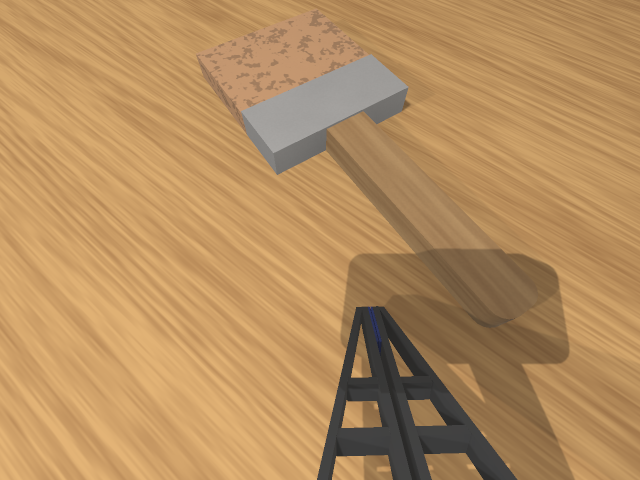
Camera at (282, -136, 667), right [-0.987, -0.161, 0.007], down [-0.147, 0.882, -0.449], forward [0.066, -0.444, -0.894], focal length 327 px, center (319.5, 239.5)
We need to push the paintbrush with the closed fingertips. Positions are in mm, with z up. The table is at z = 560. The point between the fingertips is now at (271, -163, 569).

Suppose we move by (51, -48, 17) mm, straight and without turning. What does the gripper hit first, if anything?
Nothing
